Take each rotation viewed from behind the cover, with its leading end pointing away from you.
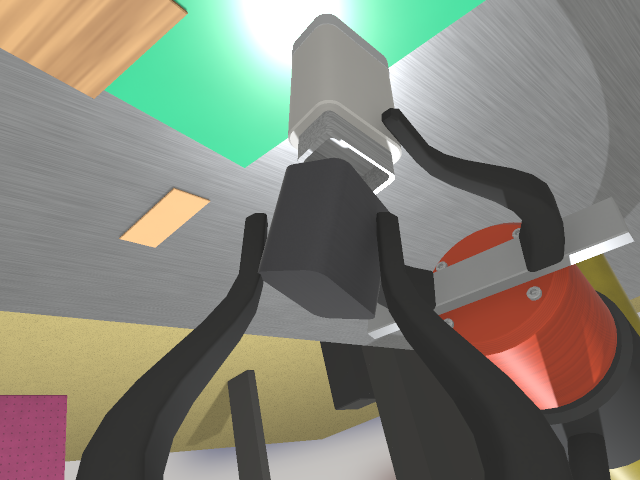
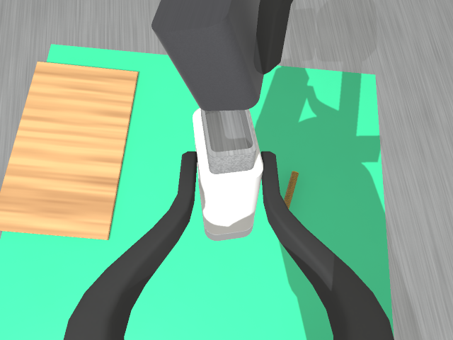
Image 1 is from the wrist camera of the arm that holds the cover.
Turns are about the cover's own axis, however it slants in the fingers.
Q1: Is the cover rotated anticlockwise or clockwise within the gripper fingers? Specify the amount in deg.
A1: anticlockwise, 30°

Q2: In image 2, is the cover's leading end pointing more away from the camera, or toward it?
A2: away
